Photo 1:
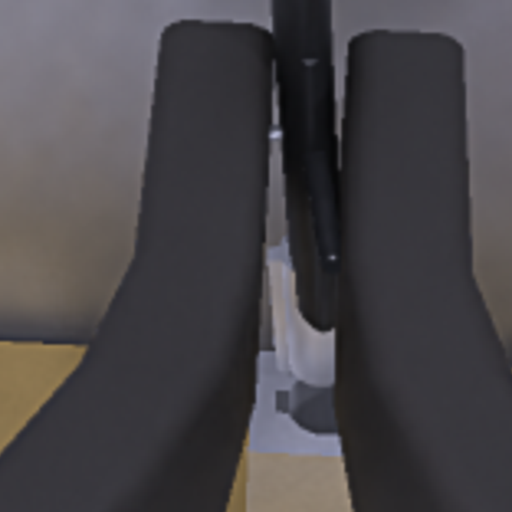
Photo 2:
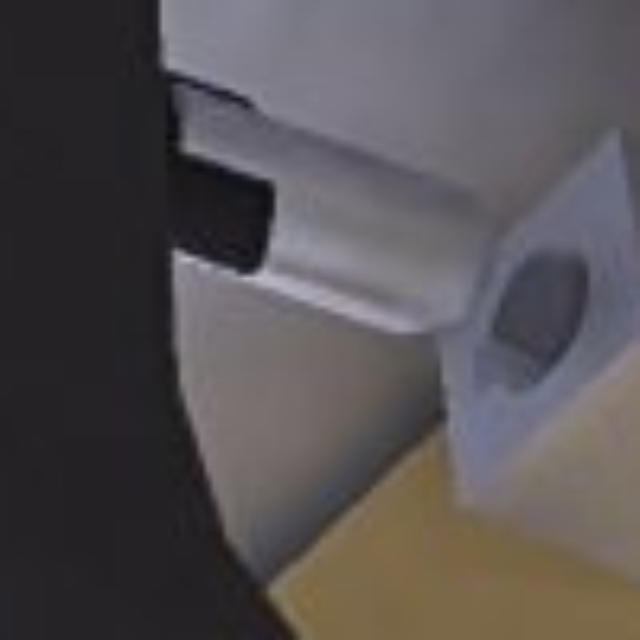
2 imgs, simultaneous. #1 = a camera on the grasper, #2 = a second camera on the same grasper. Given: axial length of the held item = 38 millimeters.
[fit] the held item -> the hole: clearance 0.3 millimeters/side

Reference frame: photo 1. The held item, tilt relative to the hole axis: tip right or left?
Right
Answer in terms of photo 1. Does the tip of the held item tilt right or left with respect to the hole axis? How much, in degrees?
5° right
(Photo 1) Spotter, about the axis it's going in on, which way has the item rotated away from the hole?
Counterclockwise
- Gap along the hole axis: 2 mm
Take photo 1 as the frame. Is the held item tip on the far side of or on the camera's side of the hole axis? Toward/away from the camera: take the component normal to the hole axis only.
Far side
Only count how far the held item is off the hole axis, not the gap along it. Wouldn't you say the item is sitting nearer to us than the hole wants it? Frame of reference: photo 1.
No
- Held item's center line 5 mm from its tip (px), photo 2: (319, 211)
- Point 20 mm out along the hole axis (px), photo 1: (343, 177)
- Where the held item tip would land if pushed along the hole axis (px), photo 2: (526, 289)
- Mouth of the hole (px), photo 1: (325, 403)
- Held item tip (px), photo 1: (322, 365)
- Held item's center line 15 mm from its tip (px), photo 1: (312, 195)
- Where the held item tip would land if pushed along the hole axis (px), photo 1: (320, 387)
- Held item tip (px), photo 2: (467, 264)
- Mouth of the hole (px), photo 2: (537, 315)
